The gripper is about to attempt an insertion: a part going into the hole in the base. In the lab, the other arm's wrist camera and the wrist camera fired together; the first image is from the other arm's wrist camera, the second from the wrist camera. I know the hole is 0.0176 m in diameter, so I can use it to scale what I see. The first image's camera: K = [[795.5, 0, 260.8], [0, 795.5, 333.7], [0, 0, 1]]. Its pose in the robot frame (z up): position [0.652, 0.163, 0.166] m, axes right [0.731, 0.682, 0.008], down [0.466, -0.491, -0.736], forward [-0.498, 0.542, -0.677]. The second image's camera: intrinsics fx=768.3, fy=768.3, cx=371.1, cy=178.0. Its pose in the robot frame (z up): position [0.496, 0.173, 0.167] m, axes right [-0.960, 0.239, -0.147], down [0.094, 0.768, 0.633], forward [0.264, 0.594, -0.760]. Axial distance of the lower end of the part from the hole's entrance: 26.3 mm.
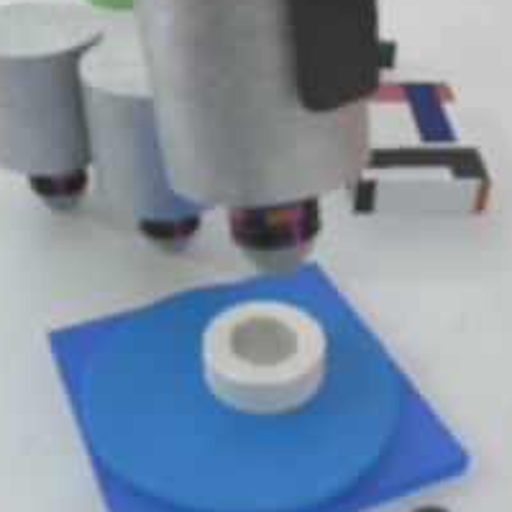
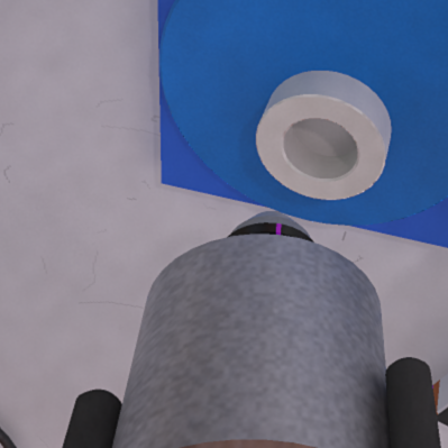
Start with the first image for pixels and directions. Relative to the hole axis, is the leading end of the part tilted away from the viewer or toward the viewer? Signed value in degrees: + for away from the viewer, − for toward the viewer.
-9
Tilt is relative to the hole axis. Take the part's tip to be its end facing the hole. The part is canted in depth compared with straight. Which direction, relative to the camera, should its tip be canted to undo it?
Away from the camera
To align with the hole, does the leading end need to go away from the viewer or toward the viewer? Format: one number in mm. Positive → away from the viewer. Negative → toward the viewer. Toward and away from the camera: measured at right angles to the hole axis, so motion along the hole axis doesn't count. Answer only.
3.6
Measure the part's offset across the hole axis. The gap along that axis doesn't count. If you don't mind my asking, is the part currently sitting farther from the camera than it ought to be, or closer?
closer
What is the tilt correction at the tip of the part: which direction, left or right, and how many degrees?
Left, 7°
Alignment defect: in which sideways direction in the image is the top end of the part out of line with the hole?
Left
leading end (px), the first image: (279, 265)
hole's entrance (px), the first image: (264, 340)
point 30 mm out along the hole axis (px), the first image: (265, 242)
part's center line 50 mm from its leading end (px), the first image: (253, 35)
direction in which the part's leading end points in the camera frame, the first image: [0.11, 0.83, 0.55]
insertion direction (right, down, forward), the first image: [-0.01, 0.74, 0.68]
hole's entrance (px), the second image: (320, 150)
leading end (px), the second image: (271, 228)
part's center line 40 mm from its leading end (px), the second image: (260, 392)
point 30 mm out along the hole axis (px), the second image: (290, 241)
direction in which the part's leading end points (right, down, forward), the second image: [-0.05, -0.63, 0.78]
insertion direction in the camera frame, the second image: [0.15, -0.63, 0.76]
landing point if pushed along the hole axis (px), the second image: (299, 151)
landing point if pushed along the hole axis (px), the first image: (277, 350)
